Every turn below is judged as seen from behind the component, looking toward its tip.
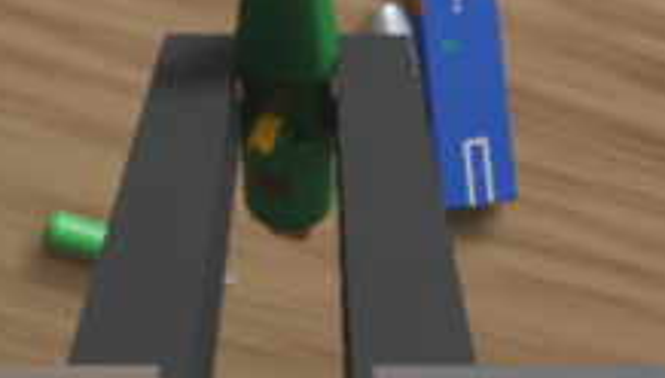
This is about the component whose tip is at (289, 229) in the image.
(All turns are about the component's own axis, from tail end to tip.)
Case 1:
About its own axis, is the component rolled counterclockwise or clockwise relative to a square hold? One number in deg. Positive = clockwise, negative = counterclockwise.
18
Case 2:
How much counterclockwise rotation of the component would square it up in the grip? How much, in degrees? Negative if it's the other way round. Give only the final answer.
18
